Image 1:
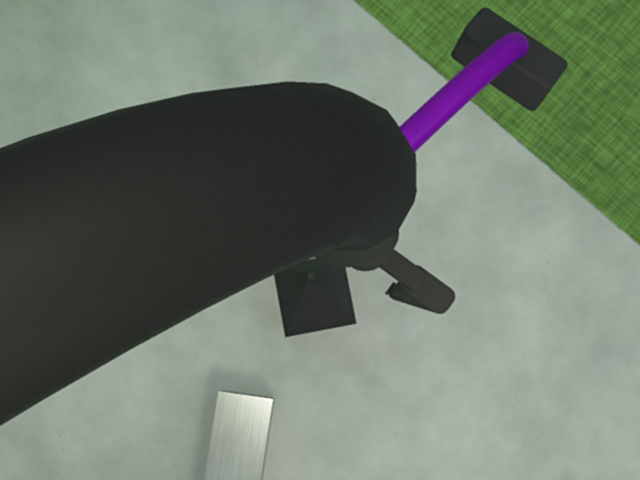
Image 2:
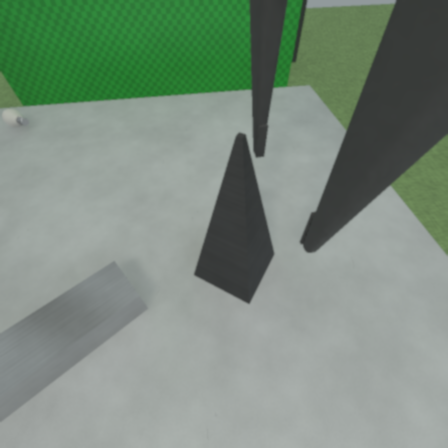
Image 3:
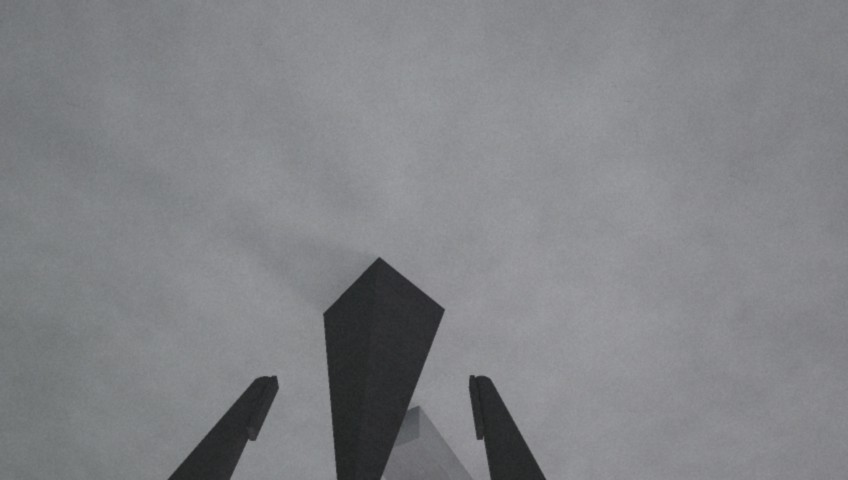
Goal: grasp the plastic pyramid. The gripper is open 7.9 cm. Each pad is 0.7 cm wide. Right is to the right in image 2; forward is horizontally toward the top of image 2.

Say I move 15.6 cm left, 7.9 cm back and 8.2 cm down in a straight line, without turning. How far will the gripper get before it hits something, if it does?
About 15.0 cm
